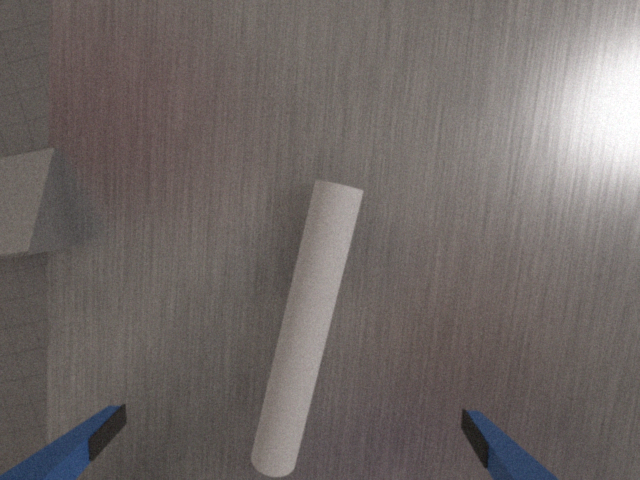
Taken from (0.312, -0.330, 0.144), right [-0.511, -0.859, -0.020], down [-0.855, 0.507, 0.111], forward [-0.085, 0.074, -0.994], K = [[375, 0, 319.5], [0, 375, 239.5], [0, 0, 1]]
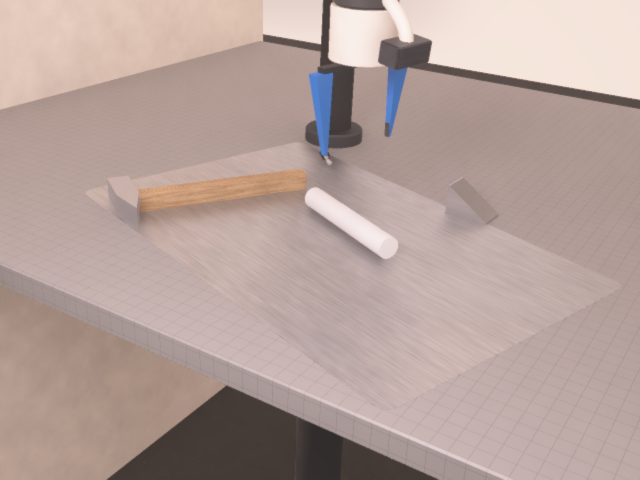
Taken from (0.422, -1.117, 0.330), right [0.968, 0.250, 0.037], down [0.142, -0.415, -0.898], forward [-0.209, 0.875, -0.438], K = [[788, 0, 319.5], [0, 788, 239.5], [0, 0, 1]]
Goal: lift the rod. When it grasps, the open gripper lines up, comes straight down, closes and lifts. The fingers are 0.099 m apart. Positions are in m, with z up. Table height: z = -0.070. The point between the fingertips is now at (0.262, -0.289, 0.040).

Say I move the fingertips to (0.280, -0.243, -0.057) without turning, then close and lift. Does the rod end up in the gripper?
No.

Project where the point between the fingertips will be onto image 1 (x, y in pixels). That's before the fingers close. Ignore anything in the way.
(222, 328)

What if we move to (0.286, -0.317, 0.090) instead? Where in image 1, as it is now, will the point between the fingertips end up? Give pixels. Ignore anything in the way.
(337, 390)

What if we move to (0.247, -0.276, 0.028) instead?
(285, 449)
